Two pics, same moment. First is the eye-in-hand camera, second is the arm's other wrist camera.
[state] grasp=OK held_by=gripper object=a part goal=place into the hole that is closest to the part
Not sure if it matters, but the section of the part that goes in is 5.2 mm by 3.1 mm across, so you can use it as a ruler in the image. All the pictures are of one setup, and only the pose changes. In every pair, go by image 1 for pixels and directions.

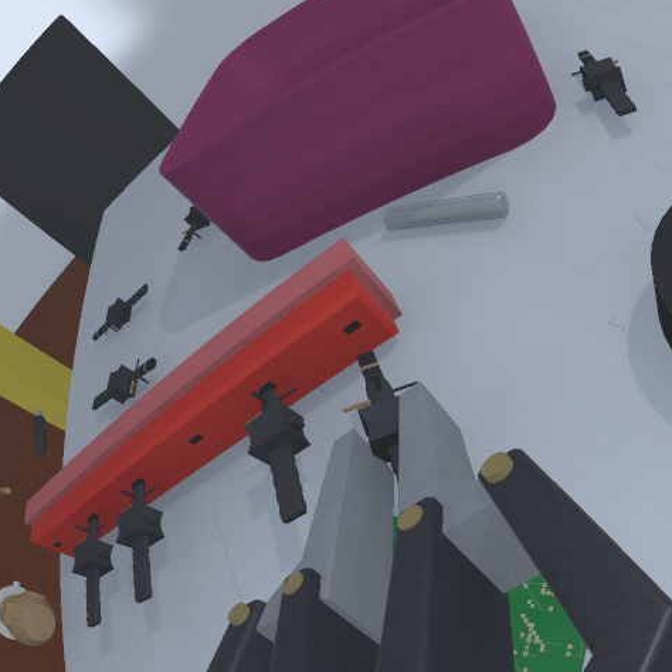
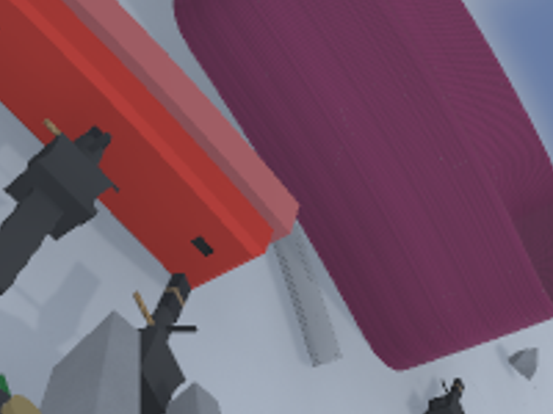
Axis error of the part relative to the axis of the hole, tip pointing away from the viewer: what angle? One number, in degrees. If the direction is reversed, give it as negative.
0.0
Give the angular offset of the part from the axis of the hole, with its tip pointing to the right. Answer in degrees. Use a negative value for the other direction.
0.0
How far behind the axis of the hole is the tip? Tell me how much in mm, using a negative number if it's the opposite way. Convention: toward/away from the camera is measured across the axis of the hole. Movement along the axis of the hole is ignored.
1.7
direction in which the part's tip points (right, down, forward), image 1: [-0.29, -0.70, 0.65]

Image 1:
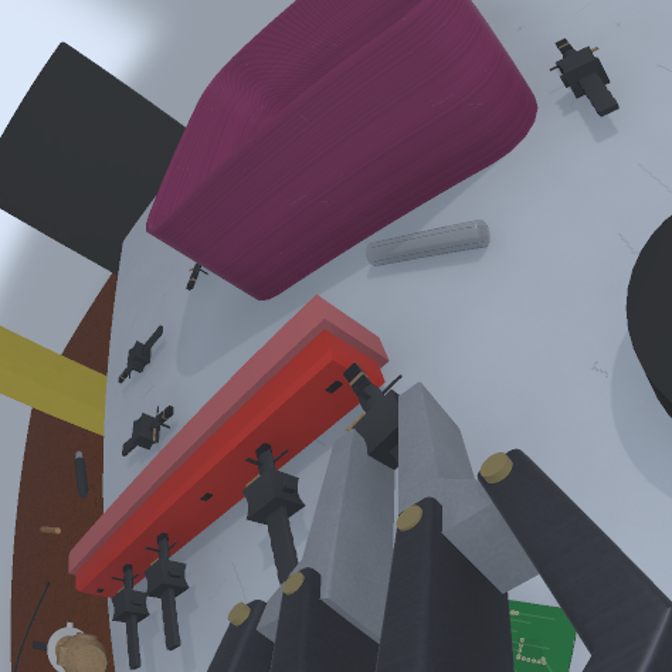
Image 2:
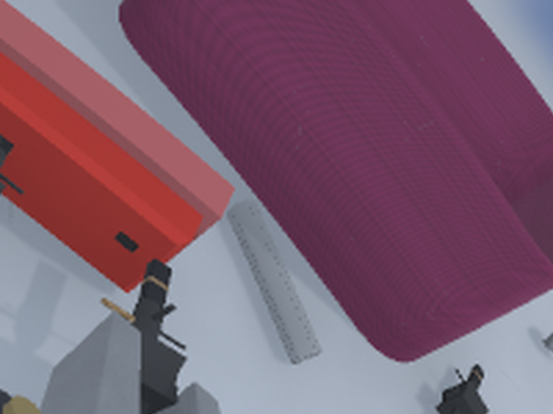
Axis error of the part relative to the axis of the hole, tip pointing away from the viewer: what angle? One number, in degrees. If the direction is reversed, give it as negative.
6.2
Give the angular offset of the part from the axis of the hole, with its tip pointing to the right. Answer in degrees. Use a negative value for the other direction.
-9.8
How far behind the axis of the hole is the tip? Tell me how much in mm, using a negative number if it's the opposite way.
-6.1
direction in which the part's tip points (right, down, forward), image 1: [-0.43, -0.56, 0.71]

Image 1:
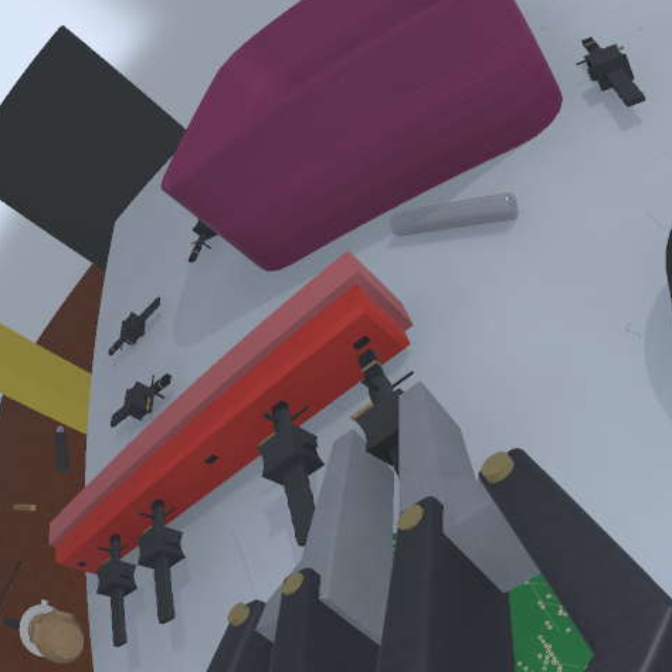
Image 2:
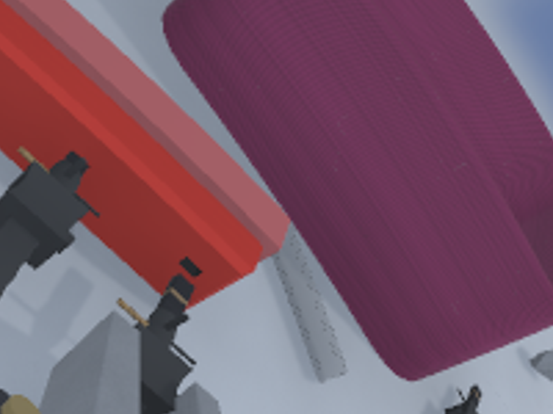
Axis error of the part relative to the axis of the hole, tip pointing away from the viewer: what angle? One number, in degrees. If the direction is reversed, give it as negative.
0.0
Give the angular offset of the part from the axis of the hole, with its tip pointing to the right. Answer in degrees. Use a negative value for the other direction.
0.0
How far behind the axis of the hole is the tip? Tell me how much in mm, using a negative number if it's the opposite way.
0.0
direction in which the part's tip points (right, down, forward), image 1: [-0.29, -0.70, 0.65]

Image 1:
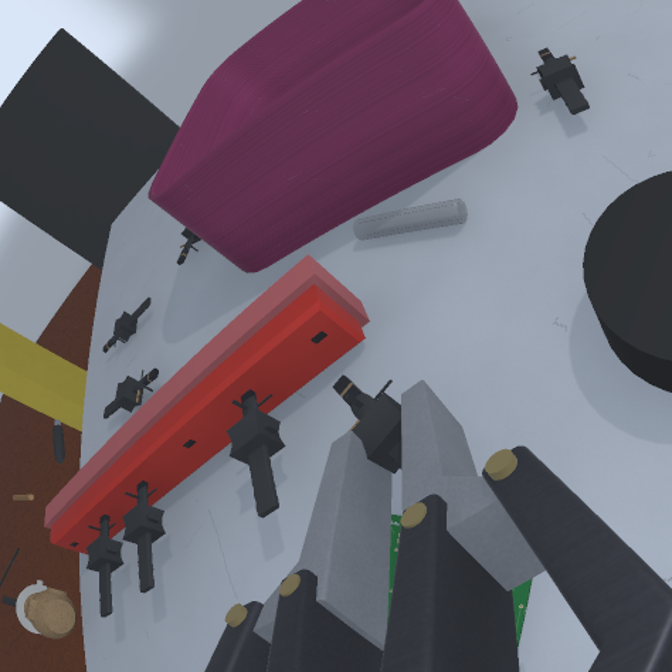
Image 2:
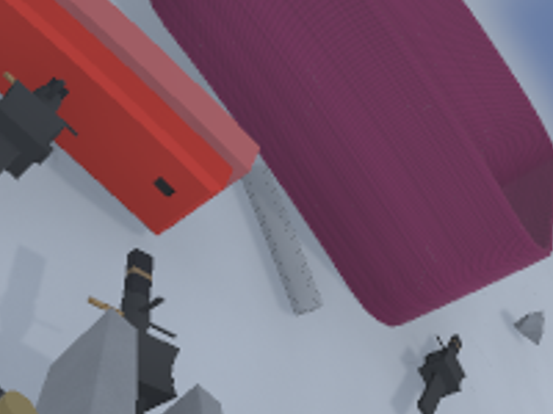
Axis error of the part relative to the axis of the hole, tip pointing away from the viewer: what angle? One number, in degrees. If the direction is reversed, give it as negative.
10.7
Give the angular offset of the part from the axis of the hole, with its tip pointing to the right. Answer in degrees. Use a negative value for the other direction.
-16.1
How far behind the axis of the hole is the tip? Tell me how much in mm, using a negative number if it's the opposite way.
-2.5
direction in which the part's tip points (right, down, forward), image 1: [-0.51, -0.46, 0.73]

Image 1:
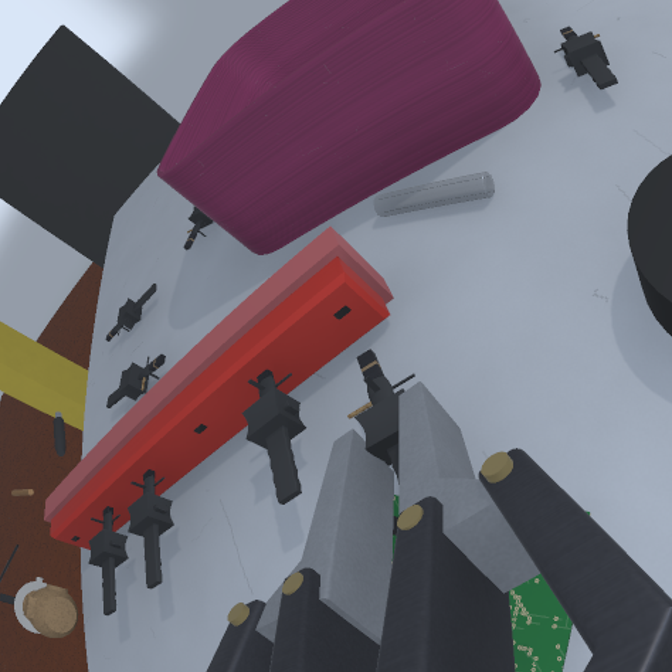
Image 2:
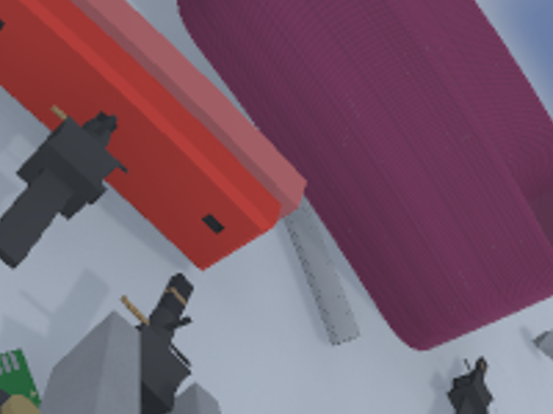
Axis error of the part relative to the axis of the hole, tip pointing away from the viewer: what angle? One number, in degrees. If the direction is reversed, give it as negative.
0.0
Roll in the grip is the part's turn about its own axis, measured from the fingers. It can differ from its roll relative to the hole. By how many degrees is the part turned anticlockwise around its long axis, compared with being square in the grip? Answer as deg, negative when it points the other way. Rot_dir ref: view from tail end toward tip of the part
-7.2
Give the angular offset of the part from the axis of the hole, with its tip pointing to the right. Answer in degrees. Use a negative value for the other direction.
0.0
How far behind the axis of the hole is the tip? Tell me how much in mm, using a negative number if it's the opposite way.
2.7
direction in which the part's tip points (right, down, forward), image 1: [-0.29, -0.70, 0.65]

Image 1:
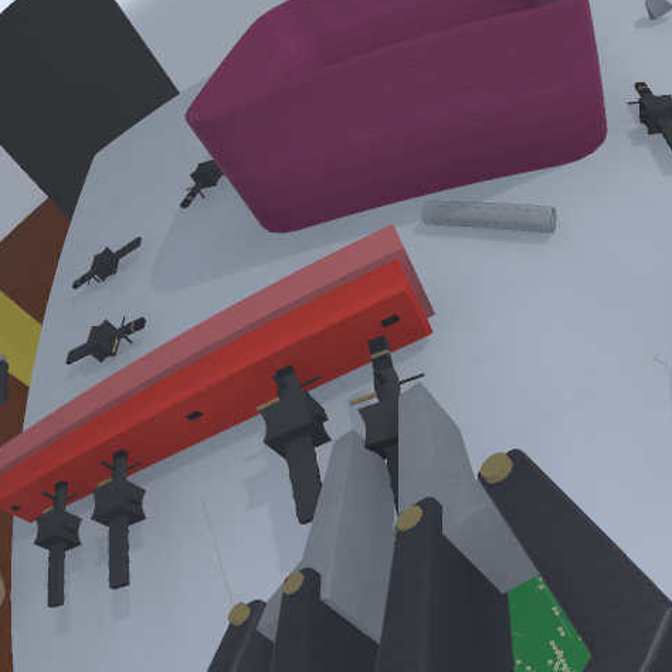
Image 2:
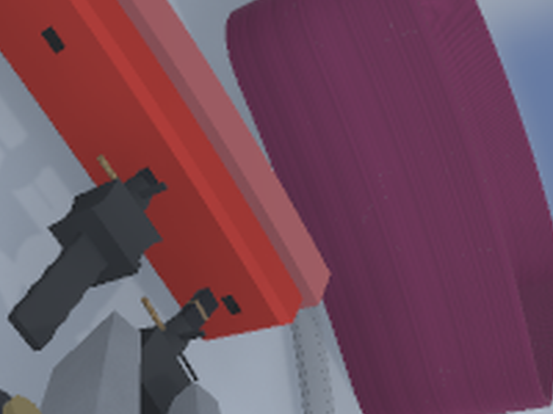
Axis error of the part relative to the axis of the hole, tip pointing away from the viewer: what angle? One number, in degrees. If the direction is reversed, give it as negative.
-5.7
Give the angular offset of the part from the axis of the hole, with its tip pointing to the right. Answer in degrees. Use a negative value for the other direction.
6.0
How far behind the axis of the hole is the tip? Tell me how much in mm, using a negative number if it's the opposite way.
2.1
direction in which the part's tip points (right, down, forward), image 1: [-0.17, -0.83, 0.52]
